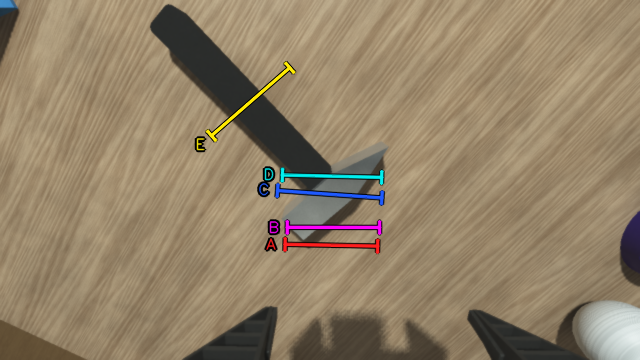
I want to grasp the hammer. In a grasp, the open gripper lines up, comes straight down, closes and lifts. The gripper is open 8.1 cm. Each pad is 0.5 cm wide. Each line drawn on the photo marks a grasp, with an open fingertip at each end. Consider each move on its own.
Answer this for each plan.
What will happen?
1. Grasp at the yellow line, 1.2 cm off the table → It swings in the fingers, since they grip too far from its center of mass.
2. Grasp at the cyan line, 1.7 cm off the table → It slips out of the fingers as they lift.
